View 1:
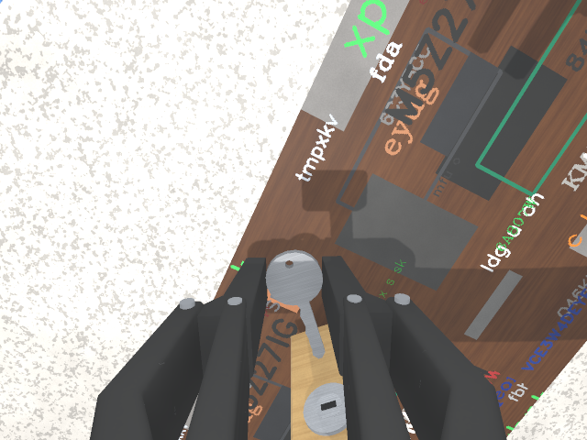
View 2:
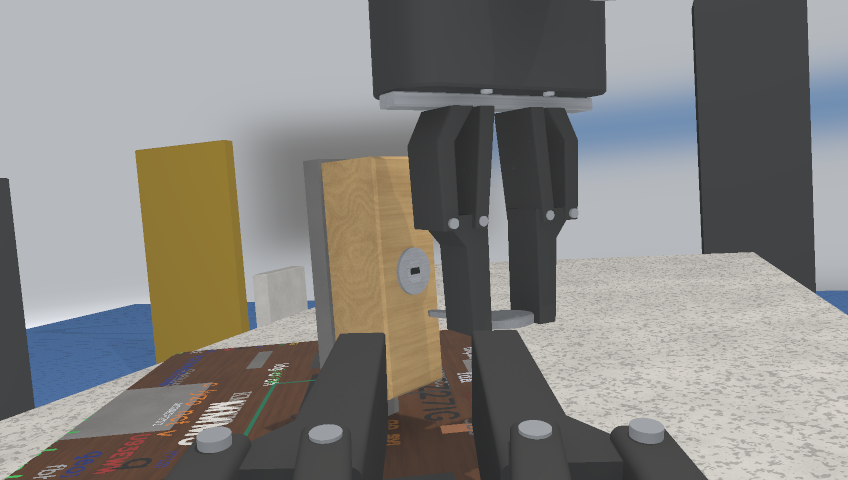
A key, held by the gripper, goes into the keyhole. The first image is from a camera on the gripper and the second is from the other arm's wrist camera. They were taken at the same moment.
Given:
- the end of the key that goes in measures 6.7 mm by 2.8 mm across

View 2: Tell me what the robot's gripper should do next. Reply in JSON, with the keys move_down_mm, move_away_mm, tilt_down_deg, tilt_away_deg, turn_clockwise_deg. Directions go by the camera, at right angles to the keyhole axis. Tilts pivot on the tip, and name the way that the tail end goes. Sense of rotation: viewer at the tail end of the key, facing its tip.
{"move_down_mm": -21.2, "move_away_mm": -2.6, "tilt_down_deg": 0, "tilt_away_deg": 3, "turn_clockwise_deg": 0}

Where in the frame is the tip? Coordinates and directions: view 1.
(320, 356)

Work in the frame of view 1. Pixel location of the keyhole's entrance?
(328, 405)

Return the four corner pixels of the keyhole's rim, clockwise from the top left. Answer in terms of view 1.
(320, 404), (335, 400), (336, 406), (321, 411)

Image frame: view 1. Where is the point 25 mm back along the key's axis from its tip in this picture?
(306, 316)

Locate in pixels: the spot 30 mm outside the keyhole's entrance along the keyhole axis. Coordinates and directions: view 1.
(307, 353)

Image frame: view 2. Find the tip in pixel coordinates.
(429, 312)

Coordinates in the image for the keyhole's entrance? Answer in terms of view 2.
(415, 270)

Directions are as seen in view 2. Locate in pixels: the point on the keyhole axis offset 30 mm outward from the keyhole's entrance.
(461, 271)

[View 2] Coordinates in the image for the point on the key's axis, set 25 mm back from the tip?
(467, 316)

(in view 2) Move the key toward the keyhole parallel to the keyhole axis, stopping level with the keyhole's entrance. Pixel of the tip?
(416, 311)

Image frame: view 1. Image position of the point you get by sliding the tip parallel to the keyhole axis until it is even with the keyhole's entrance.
(325, 369)

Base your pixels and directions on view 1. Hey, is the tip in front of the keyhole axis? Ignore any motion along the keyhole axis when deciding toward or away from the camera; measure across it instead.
no
